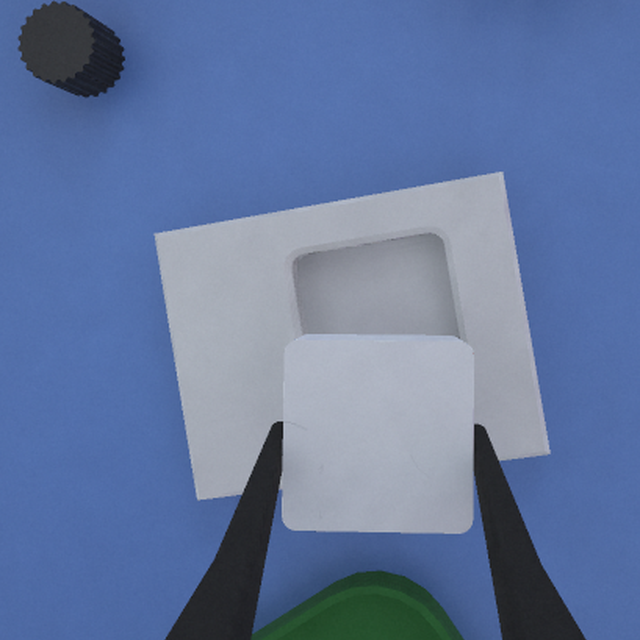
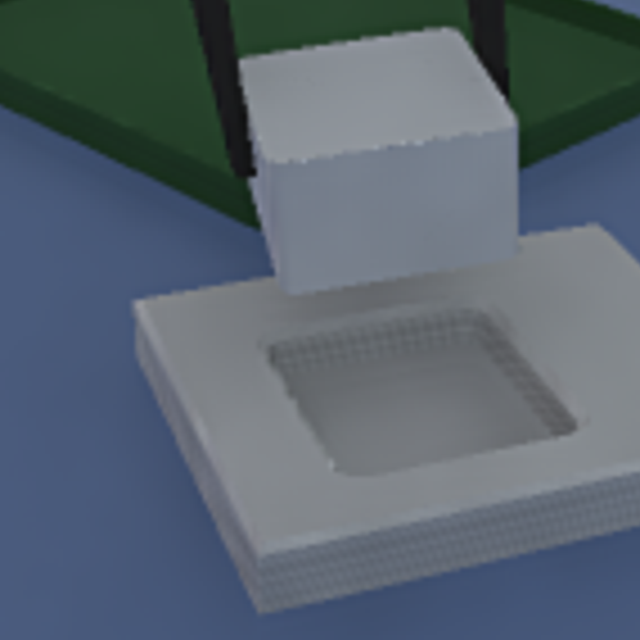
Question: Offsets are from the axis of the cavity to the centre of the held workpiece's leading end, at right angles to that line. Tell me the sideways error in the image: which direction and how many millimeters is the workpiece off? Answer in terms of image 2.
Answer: Left, 9.1 mm
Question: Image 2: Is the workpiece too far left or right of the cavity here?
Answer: left
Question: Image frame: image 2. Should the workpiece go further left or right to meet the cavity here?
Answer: right
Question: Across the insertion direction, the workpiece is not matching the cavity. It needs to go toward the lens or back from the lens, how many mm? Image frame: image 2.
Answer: Toward the lens, 23.4 mm.
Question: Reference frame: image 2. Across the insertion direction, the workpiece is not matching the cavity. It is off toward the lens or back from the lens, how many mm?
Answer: Back from the lens, 23.4 mm.
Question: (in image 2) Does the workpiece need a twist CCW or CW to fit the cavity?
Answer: It needs a 9.8° twist CCW.
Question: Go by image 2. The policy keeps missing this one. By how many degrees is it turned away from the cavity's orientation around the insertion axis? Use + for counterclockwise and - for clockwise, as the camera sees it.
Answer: -9.8°
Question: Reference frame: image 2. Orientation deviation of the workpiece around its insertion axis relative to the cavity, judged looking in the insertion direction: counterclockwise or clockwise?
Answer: clockwise
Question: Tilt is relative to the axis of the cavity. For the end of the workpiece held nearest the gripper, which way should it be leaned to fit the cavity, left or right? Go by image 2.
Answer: right
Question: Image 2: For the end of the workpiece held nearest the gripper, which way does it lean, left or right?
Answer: left
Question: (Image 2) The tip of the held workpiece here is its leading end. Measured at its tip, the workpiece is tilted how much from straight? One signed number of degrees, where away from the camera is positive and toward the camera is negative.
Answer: +3.8°
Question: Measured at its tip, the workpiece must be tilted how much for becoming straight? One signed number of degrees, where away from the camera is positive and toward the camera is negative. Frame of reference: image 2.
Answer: -3.8°
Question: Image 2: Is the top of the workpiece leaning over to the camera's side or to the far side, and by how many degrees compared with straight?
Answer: To the camera's side, 3.8 degrees.
